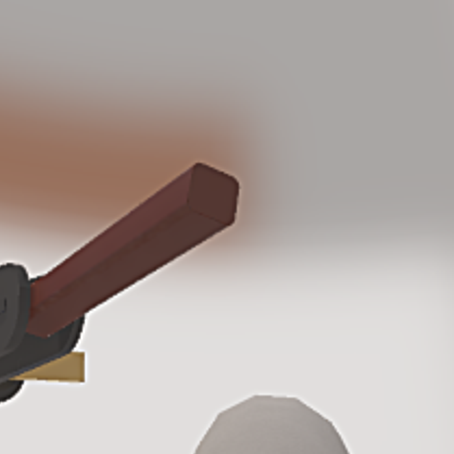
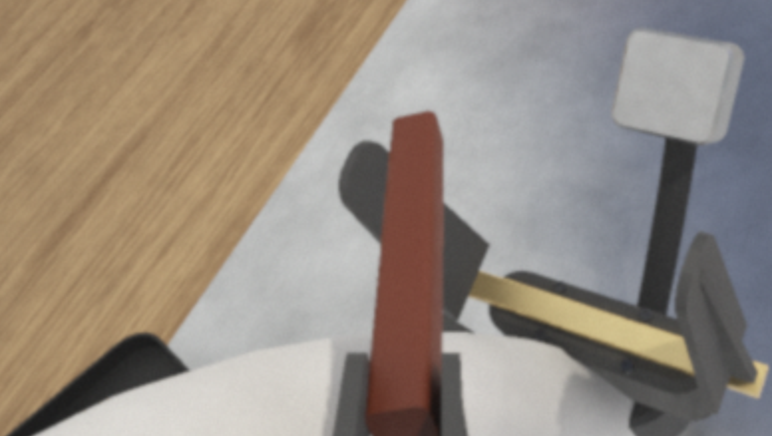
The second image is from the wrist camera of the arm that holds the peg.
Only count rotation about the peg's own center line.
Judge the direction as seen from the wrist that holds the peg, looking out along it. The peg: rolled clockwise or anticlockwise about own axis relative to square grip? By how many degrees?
14° anticlockwise
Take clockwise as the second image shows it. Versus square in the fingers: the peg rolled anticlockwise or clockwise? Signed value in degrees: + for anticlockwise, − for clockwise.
14
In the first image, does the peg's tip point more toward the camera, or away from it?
toward
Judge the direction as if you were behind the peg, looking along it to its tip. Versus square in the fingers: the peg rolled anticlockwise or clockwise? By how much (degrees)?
14° anticlockwise
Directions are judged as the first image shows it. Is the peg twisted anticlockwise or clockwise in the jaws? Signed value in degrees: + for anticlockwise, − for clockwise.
-14
